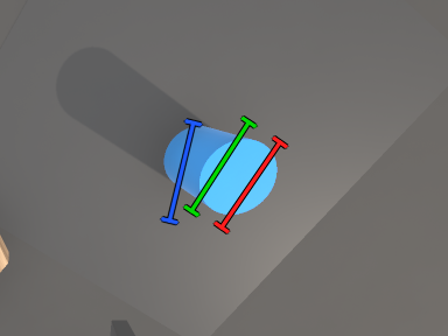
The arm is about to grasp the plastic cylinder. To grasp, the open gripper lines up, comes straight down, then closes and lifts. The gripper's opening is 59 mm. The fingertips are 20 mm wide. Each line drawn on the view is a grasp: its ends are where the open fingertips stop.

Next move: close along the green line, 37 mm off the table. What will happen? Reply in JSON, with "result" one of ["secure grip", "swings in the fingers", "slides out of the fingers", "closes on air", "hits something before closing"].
{"result": "secure grip"}
